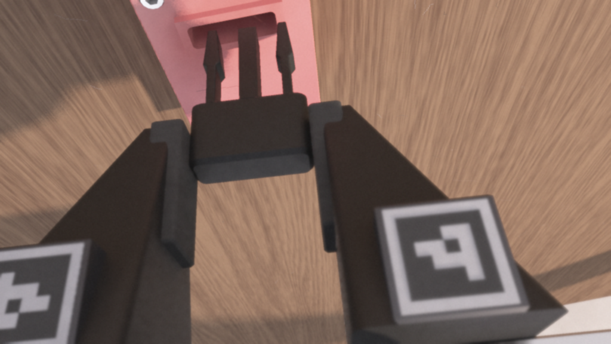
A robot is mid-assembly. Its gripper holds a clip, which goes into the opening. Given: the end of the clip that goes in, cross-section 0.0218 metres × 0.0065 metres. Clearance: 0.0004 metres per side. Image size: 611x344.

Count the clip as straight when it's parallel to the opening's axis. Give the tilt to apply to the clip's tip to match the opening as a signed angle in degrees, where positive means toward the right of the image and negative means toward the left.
-5°
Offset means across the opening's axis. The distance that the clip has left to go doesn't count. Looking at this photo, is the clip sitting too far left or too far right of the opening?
It's sitting too far right.
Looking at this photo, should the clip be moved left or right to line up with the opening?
It should be moved left.
